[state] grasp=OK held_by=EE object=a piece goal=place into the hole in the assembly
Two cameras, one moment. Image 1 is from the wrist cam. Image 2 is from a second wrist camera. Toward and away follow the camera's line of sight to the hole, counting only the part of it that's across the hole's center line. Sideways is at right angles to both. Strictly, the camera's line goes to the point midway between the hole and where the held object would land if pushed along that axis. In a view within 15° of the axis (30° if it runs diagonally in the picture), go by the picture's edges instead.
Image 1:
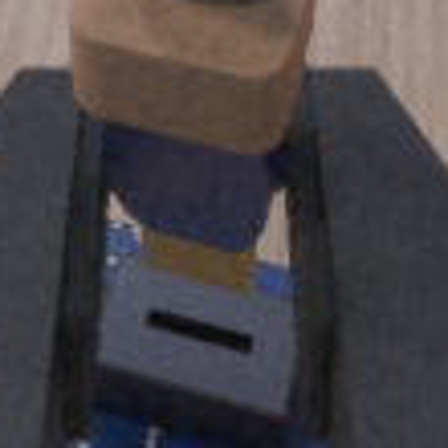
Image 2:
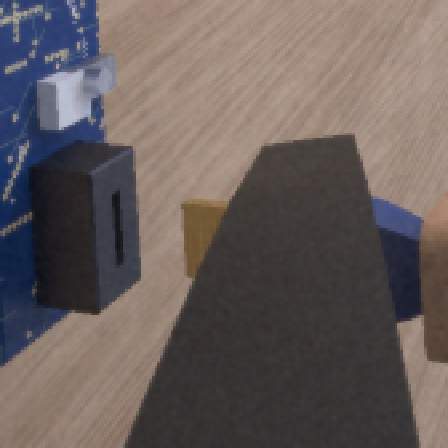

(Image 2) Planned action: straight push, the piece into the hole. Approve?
Yes. It's lined up and straight, so guide it straight in.
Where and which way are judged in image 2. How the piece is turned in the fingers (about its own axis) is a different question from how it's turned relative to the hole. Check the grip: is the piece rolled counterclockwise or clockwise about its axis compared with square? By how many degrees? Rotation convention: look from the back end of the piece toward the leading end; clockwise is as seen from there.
16 degrees clockwise
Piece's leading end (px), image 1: (198, 273)
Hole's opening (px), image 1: (199, 330)
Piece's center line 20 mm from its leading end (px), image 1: (197, 160)
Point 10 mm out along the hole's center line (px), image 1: (199, 281)
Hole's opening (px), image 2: (117, 228)
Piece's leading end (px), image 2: (186, 237)
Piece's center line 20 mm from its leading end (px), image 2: (317, 254)
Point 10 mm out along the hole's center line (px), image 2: (177, 236)
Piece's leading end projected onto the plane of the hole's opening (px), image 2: (118, 228)
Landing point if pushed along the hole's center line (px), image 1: (199, 330)
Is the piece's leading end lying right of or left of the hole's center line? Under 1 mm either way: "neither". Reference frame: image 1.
neither
